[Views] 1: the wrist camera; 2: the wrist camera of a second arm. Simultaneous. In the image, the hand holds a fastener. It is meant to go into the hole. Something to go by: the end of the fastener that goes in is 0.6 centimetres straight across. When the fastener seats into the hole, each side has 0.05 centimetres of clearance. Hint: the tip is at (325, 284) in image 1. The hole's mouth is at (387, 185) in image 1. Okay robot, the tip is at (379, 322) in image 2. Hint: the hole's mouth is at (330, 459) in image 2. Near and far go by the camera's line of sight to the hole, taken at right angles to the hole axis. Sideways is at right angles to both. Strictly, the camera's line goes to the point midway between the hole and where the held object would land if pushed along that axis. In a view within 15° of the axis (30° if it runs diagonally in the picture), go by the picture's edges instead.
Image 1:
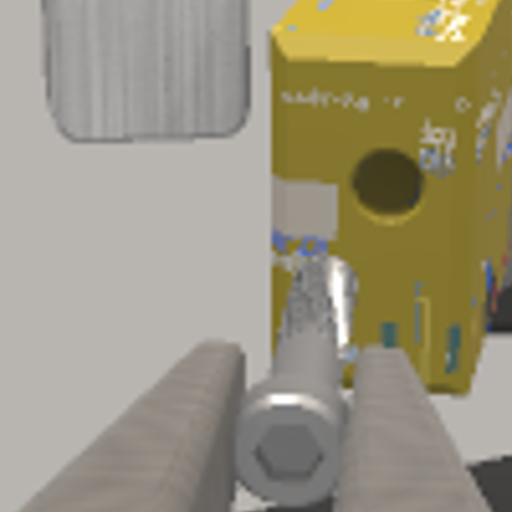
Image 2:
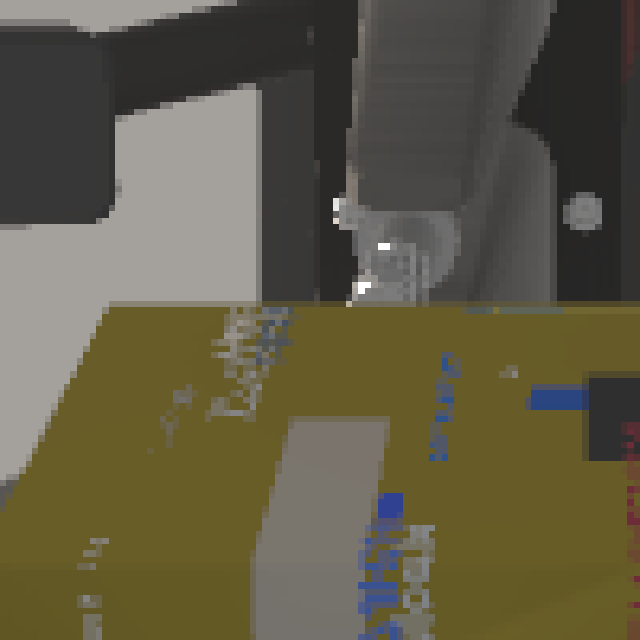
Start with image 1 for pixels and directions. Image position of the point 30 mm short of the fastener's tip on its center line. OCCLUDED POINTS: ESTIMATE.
(297, 415)
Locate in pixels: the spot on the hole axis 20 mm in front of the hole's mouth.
(356, 248)
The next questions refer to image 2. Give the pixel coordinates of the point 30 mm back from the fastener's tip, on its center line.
(404, 250)
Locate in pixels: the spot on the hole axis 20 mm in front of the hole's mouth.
(352, 366)
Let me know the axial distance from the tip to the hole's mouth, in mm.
25 mm
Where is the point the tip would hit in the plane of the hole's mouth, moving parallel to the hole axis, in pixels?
(356, 433)
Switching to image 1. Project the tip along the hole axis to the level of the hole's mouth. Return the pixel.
(367, 202)
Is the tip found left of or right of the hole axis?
Left
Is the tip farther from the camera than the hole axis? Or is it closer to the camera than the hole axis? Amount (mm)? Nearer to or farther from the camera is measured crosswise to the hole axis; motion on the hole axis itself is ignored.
Farther, 3 mm
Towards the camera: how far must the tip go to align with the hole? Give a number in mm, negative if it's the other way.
3
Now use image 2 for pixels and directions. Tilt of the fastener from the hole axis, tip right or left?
Left
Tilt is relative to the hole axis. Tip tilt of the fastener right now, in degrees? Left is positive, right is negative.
+2°
